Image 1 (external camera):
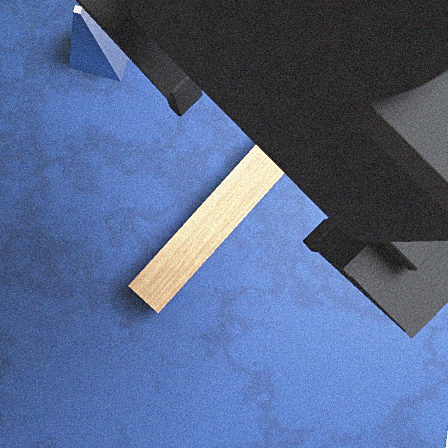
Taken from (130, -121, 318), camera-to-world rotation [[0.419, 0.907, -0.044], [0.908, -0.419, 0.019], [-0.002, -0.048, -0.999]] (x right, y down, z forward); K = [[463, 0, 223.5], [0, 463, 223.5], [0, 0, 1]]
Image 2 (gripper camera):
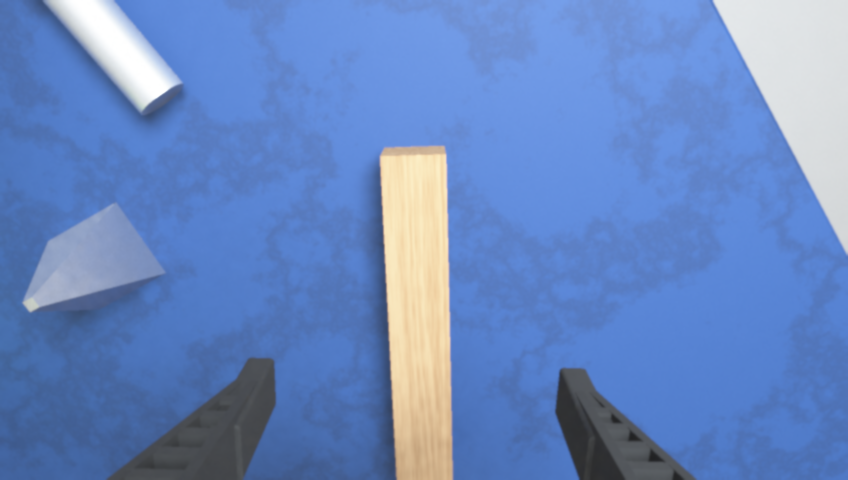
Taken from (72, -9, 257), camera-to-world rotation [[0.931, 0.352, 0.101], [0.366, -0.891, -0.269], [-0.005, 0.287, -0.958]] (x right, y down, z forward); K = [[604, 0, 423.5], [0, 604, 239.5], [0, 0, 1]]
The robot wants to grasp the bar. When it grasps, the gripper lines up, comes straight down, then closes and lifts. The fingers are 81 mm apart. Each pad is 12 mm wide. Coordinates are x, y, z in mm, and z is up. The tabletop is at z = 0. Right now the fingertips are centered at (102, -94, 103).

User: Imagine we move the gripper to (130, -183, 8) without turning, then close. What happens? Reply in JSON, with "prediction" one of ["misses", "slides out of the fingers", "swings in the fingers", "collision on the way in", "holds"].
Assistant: {"prediction": "holds"}

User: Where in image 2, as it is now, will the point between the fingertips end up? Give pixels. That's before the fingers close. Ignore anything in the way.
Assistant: (406, 455)

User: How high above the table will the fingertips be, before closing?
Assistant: 8 mm
